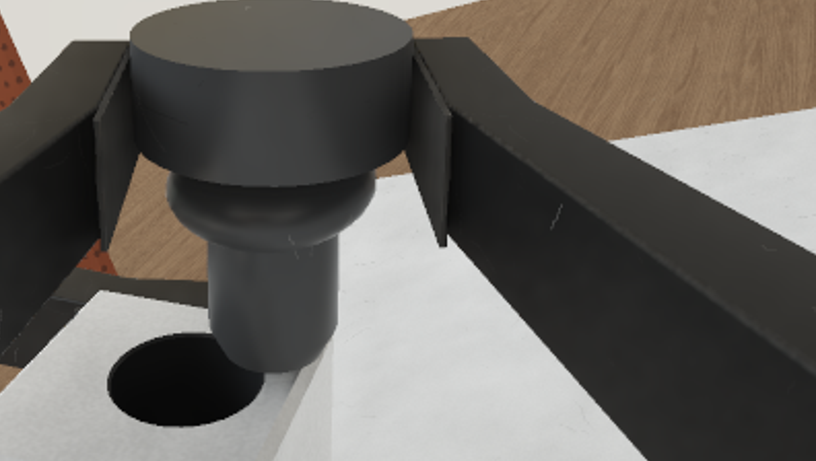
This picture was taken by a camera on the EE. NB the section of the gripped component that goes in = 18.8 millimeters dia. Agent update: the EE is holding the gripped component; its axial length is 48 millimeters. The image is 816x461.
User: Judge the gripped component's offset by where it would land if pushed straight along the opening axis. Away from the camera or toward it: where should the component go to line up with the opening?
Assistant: Toward it
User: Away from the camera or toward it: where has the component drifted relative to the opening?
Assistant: Away from it
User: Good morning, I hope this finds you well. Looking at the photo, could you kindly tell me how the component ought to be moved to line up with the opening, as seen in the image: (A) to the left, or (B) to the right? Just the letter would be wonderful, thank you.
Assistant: A
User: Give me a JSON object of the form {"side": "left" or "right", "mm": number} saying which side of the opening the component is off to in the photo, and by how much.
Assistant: {"side": "right", "mm": 13}
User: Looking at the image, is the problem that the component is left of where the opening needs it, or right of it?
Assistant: It's right of it.
